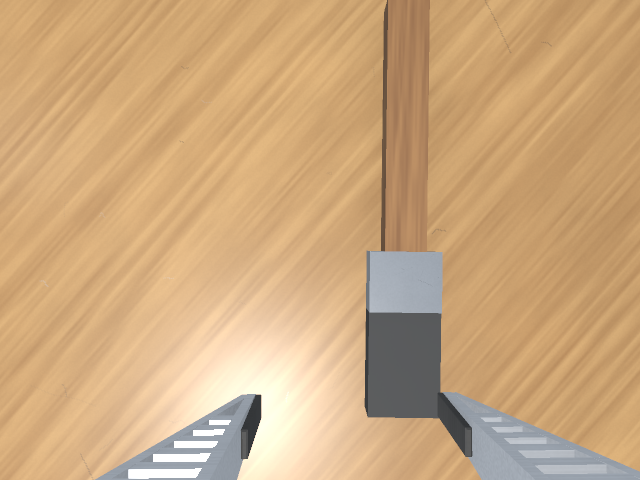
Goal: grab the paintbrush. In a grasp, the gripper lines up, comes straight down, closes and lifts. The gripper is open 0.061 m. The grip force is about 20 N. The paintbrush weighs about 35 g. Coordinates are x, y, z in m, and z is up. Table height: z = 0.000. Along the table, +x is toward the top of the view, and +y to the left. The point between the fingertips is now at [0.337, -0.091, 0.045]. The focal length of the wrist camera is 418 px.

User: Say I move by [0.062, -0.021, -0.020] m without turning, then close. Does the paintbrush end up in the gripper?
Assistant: No.

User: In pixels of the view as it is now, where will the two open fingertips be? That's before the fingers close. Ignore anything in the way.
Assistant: [322, 229] and [476, 228]
